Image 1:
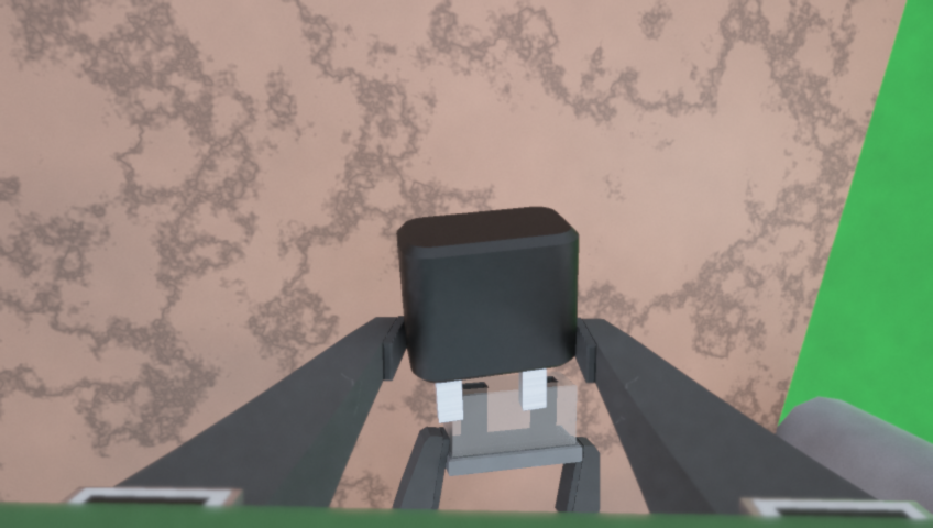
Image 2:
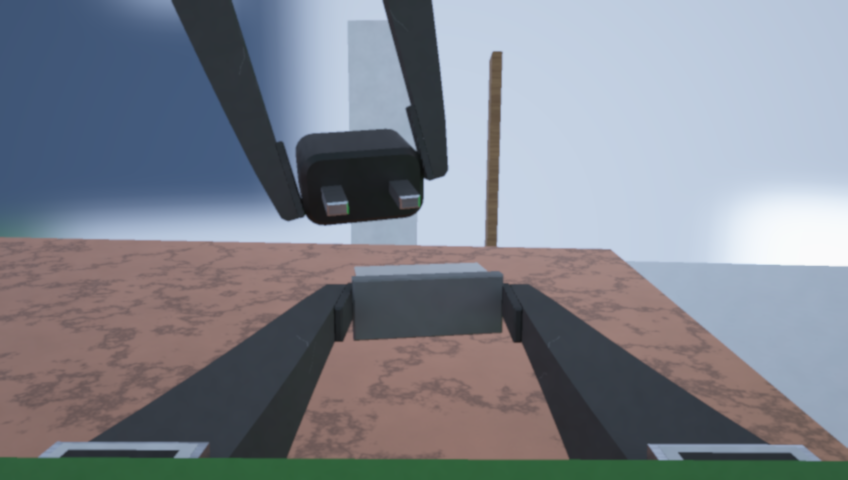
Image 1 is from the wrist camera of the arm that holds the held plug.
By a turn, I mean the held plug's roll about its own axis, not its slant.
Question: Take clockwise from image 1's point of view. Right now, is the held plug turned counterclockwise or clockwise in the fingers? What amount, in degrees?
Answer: counterclockwise, 12 deg
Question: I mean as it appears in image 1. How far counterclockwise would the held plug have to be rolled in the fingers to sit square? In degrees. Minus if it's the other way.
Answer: -12
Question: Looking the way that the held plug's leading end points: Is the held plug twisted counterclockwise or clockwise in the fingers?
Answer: counterclockwise
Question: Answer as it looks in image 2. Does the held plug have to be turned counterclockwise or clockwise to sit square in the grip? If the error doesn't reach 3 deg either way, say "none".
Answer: counterclockwise
